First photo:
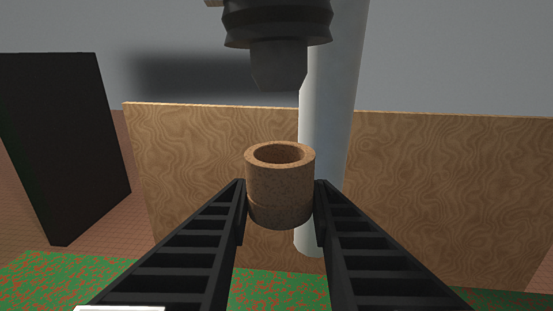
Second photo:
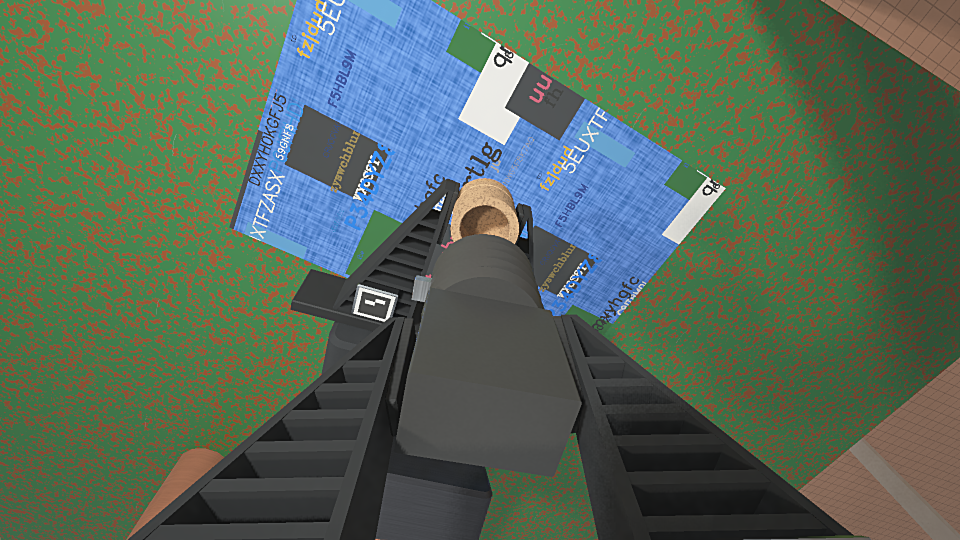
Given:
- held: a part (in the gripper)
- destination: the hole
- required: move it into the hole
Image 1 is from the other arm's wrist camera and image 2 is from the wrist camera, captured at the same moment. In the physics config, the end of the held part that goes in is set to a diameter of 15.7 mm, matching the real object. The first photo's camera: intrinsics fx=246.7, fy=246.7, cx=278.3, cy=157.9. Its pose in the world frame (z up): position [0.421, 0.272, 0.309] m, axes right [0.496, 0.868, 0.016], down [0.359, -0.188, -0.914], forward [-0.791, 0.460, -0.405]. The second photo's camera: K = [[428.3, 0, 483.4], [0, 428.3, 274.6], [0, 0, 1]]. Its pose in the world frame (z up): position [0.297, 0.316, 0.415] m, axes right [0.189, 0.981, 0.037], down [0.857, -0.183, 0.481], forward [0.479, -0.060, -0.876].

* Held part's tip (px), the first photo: (280, 90)
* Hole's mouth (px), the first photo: (279, 152)
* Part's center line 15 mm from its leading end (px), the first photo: (277, 32)
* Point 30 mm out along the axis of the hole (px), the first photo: (278, 56)
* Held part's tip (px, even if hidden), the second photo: (482, 266)
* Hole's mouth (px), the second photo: (484, 229)
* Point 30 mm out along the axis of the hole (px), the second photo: (486, 269)
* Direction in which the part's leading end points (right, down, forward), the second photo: [-0.01, -0.39, 0.92]
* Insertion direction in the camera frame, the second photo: [-0.01, -0.47, 0.88]
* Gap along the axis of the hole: 21.0 mm
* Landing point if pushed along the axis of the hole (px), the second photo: (482, 239)
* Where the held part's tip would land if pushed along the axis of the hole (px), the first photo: (280, 157)
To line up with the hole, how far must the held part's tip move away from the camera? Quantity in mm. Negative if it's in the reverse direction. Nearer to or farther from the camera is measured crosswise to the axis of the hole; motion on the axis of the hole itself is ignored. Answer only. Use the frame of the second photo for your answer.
-3.7
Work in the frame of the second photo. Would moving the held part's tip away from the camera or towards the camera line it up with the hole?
Towards
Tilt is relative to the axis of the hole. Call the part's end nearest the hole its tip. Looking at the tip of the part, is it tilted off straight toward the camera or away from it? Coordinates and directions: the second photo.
Away
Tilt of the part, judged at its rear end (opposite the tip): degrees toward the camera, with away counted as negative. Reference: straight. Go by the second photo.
5°
